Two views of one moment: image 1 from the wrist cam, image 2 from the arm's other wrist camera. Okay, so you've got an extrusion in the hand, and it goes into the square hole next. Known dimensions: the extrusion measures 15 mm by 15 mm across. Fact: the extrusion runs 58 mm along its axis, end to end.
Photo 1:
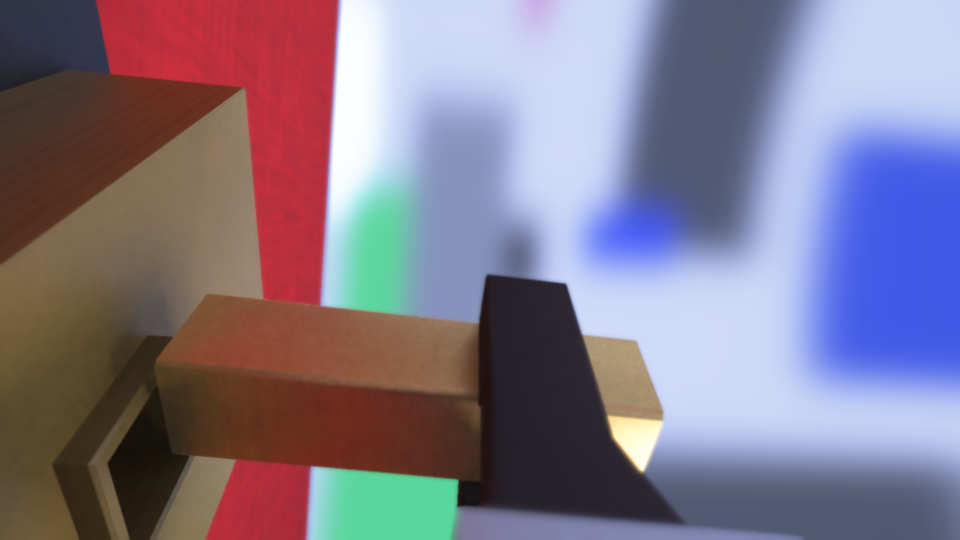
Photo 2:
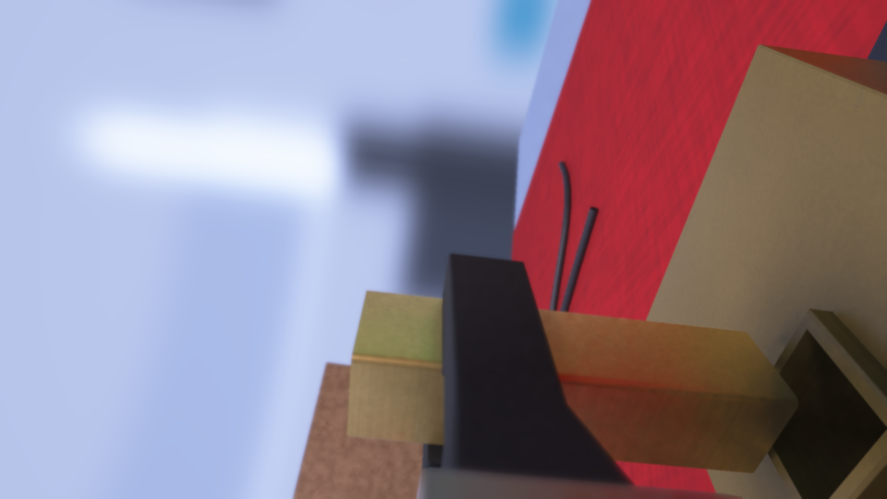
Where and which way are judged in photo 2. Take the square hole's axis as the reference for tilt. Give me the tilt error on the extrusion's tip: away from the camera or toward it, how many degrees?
Away from the camera, 3°

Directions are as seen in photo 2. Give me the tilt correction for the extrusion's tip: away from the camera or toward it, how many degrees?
Toward the camera, 3°

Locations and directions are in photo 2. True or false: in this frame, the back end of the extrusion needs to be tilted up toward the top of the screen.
True

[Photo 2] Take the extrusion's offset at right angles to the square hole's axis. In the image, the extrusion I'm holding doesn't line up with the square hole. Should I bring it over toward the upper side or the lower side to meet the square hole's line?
lower

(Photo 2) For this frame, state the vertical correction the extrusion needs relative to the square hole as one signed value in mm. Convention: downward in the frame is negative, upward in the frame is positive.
-1.5 mm

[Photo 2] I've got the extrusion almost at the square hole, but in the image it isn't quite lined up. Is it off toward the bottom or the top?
top

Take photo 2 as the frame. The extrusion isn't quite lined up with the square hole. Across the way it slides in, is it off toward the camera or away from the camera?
away

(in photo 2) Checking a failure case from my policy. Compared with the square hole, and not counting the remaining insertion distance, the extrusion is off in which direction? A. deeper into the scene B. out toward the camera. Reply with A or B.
A
